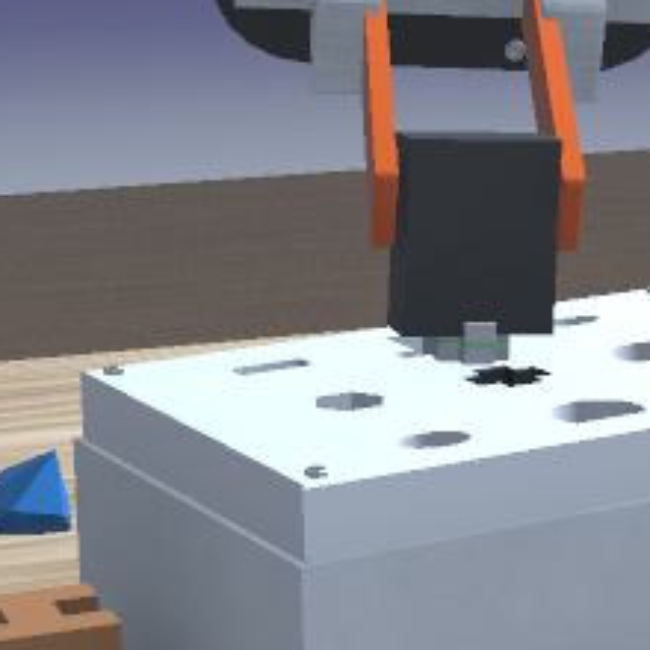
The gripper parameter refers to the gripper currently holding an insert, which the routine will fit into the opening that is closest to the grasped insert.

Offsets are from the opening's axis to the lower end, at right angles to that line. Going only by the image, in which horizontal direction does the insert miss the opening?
Leftward
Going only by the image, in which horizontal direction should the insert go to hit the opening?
Rightward
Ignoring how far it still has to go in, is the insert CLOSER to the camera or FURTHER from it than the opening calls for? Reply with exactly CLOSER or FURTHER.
FURTHER
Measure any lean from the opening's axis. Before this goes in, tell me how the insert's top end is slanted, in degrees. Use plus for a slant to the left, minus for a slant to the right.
-4°
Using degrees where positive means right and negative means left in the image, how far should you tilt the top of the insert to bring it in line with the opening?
-4°
